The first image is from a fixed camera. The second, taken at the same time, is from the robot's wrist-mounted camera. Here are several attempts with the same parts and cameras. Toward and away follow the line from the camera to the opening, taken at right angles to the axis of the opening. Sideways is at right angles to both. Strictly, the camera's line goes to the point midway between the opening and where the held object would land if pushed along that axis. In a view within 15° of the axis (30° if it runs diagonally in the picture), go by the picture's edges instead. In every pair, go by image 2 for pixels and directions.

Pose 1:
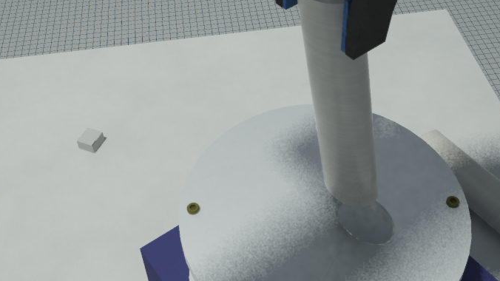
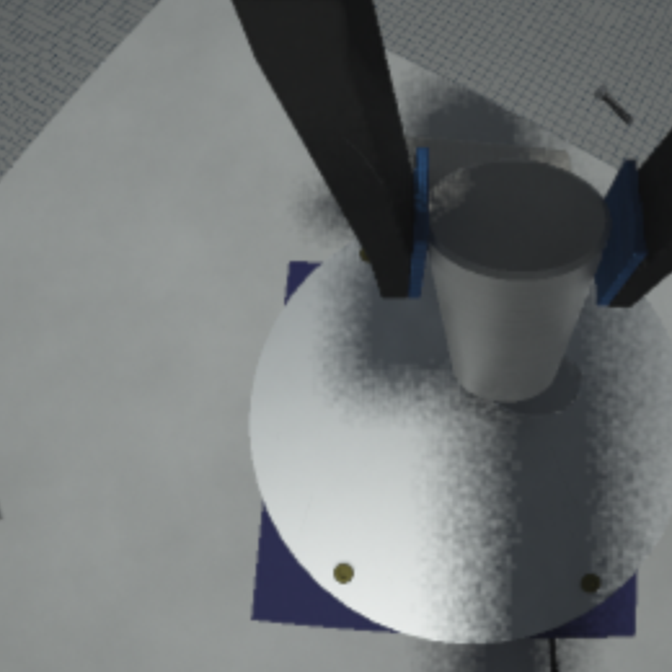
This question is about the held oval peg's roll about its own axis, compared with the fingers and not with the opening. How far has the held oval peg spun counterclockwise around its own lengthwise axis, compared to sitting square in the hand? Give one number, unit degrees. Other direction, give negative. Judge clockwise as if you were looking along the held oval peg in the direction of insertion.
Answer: -3.8
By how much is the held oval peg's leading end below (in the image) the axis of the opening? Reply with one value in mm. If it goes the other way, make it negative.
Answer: -1
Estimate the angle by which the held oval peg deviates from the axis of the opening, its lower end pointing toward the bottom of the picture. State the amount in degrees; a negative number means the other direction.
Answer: -3.0
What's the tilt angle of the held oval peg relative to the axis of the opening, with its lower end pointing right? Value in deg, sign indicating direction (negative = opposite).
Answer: 7.9
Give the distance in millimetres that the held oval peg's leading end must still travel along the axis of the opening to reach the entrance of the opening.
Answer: 14 mm

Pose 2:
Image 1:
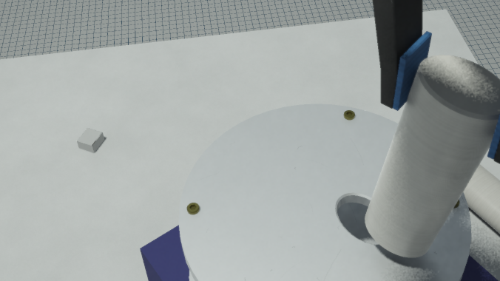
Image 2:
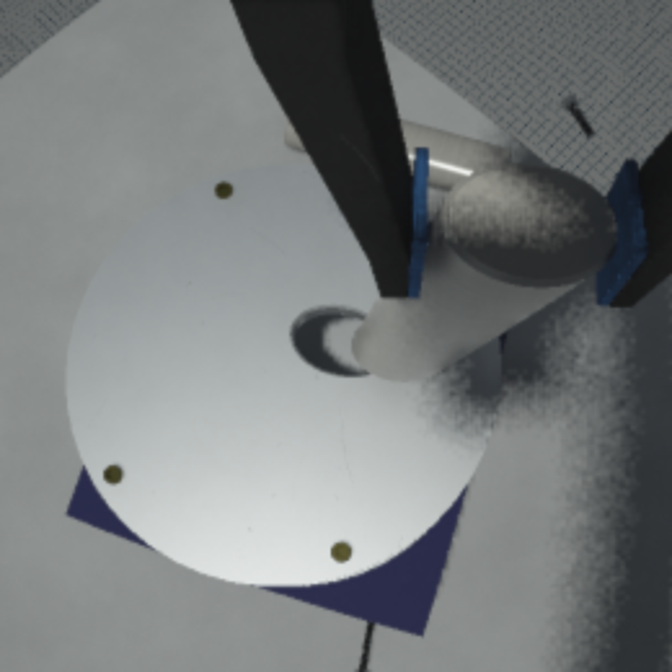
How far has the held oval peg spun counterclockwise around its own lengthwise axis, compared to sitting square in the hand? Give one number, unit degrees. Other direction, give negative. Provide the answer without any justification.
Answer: 3.5
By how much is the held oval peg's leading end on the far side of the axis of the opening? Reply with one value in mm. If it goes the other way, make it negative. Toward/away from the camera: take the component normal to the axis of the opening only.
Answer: -7
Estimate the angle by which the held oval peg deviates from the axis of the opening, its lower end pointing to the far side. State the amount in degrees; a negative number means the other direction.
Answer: 7.1
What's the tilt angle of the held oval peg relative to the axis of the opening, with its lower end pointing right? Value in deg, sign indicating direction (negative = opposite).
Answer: -8.8
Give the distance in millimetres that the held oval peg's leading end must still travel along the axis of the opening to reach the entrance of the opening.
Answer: 13 mm

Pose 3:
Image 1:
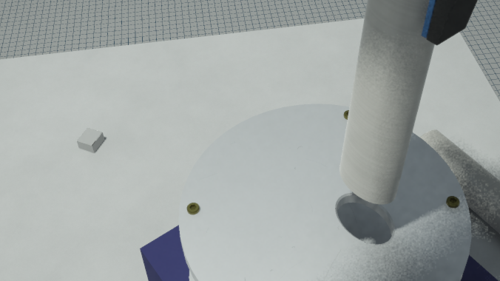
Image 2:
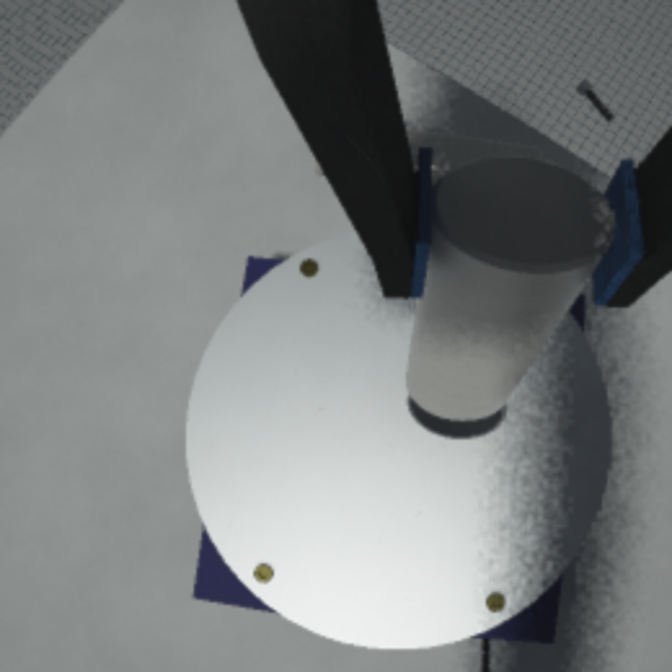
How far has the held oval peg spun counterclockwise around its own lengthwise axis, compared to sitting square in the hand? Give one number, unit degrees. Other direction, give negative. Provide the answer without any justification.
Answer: -6.2
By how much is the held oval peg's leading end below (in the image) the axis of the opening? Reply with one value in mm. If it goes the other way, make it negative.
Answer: -2
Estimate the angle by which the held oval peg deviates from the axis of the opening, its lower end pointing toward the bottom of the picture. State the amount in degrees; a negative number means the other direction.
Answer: 4.8
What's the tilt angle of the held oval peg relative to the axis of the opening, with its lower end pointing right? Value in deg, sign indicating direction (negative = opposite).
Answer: -0.4
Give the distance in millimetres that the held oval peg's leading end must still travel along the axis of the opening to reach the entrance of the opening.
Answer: 26 mm

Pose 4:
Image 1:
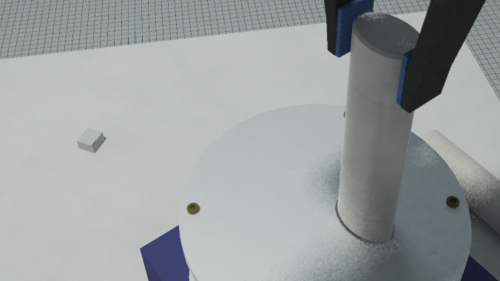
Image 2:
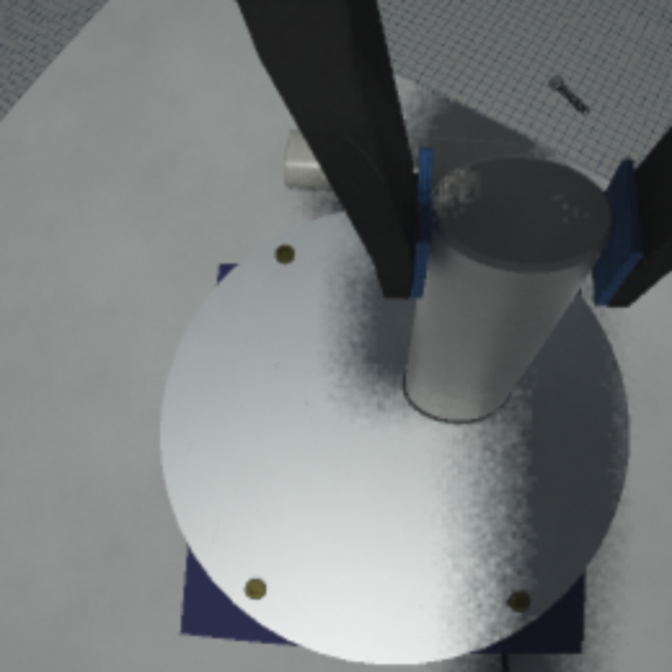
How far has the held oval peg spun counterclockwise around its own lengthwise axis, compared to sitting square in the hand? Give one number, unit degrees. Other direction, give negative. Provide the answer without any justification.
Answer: 0.0
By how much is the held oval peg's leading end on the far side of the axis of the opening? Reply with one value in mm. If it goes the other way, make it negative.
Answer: 0
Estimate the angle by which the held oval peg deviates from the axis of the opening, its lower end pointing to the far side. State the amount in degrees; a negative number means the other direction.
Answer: 0.0
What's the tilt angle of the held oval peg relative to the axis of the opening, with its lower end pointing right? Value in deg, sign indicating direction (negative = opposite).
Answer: 0.0
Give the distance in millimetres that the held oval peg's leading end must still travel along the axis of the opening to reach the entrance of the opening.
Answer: 0 mm
